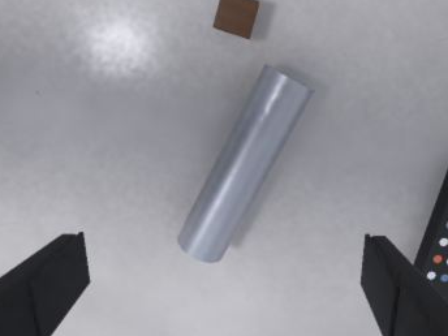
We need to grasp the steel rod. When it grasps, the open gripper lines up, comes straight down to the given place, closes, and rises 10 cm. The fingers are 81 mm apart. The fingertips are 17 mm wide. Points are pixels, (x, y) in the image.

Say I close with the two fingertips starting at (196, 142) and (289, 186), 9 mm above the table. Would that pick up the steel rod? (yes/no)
yes
